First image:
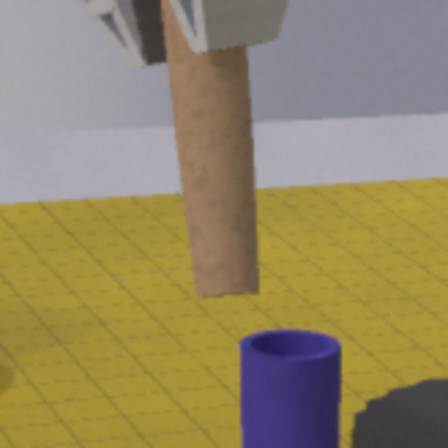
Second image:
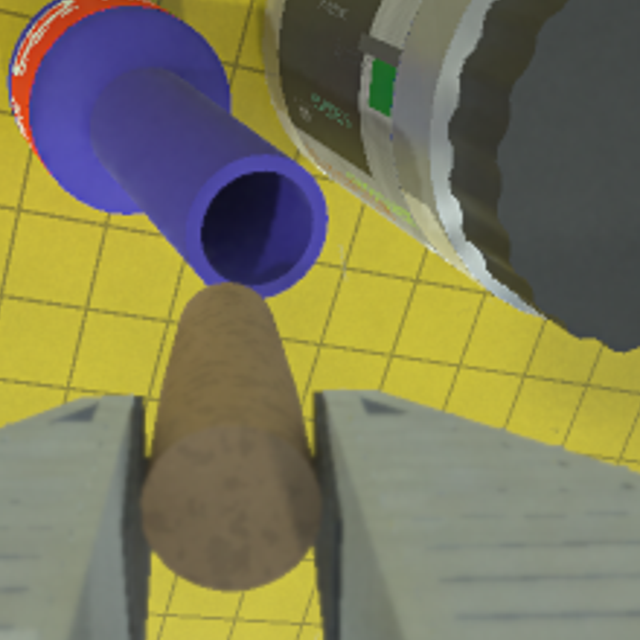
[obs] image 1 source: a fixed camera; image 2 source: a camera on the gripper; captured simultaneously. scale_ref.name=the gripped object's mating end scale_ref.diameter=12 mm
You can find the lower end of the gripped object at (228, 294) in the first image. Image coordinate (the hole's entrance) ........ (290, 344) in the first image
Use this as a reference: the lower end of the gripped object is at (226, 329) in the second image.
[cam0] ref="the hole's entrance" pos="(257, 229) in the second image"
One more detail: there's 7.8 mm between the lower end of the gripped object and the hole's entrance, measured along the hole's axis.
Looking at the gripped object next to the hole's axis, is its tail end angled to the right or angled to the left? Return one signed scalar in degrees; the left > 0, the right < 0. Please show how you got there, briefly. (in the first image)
Leading end at (228, 294)
30 mm back along its center line: (211, 99)
If it were straight, that would be at (224, 102)
The difference has a component of 14.3 px to the left
At about 6.59 px/mm, that's 14.3 / 6.59 = 2.2 mm
Its tail end leans asin(2.2 / 30) = 4° that way, so its leading end points to the right
Final answer: 4

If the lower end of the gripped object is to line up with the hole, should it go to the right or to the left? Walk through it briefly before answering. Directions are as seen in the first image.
Leading end at (228, 294), hole at (290, 344)
Gap along the axis ≈ 7.8 mm
Pushed straight in, it lands at (229, 342)
Its miss has a component of 61.2 px to the left
Scale that way ≈ 6.35 px/mm
Offset = 61.2 / 6.35 = 9.6 mm
Final answer: right

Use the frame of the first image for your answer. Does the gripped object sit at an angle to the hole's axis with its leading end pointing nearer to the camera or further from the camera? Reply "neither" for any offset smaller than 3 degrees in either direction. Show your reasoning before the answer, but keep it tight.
If it were straight, the gripped object would be seen about 74° from end-on
It's seen about 91° from end-on
Its tail end leans 91 - 74 = 17° further from the camera, so its leading end points nearer to the camera
Final answer: nearer

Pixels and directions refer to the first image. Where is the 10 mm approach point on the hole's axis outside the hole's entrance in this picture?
(289, 283)

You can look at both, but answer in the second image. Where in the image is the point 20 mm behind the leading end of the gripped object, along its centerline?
(228, 391)

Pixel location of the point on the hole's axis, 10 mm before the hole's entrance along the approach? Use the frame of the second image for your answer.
(290, 259)

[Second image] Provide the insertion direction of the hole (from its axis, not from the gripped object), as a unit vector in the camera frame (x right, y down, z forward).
[-0.29, -0.43, 0.85]

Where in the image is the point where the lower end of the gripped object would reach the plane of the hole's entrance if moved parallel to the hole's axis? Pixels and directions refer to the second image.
(204, 303)
